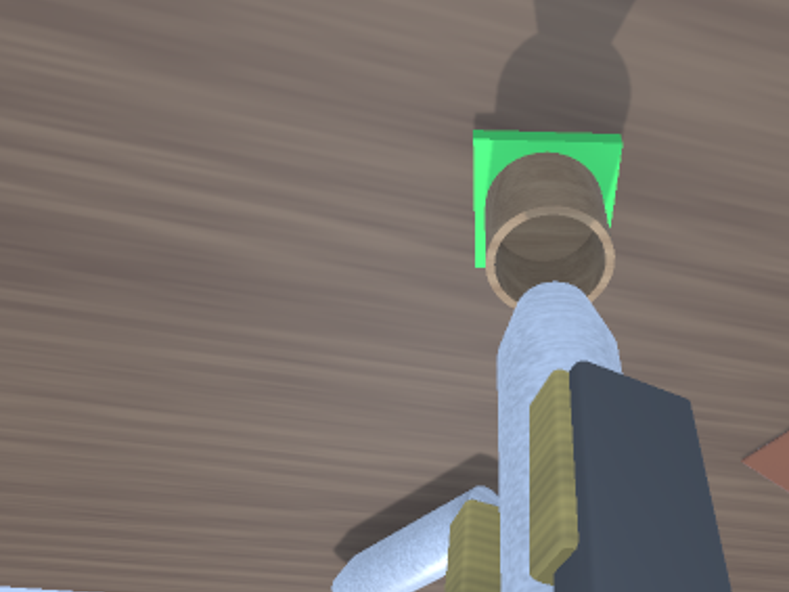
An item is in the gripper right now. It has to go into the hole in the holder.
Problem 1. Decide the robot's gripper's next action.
It's lined up and straight, so push it straight in.
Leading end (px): (553, 313)
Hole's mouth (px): (550, 265)
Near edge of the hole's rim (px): (544, 215)
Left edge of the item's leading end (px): (515, 317)
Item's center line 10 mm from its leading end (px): (557, 359)
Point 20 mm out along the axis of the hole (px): (559, 350)
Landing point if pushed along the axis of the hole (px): (547, 265)
